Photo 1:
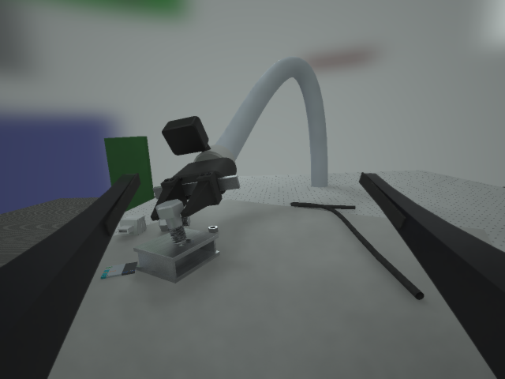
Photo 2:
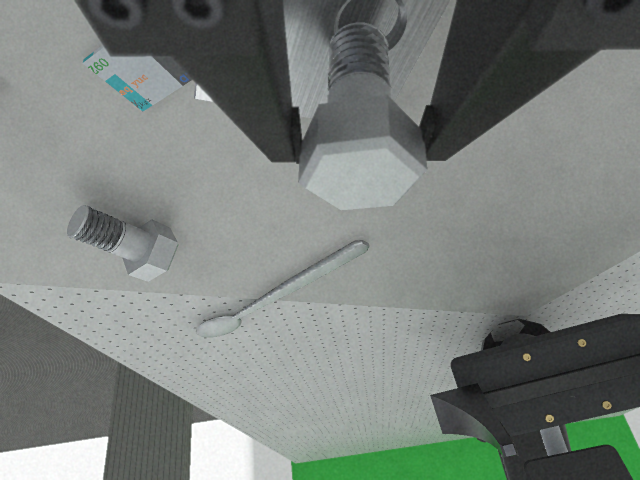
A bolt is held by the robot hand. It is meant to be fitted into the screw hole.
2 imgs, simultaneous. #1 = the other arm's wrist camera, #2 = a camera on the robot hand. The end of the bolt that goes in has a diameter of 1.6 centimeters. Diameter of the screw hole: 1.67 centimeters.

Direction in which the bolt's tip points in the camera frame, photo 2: [0.02, -0.89, 0.45]
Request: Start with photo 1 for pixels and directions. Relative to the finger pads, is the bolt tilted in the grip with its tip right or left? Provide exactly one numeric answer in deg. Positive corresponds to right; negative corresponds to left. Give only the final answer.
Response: 1.3
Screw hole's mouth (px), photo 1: (185, 242)
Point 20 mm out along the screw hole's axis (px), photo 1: (183, 224)
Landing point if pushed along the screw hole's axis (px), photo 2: (356, 40)
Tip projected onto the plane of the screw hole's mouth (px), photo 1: (180, 243)
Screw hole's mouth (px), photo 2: (370, 26)
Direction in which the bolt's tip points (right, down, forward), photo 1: [0.21, 0.95, 0.25]
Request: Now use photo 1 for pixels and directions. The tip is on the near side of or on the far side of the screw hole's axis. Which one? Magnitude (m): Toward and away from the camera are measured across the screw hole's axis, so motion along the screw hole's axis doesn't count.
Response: 0.0014 m to the near side
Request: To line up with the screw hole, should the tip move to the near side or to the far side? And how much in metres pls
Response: 0.0014 m to the far side
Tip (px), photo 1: (180, 240)
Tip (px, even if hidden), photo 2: (358, 47)
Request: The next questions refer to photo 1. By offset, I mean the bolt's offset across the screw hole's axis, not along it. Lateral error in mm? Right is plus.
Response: -4.9 mm
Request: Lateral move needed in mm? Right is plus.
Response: 4.9 mm
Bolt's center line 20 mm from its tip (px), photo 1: (174, 223)
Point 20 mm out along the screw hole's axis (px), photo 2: (385, 74)
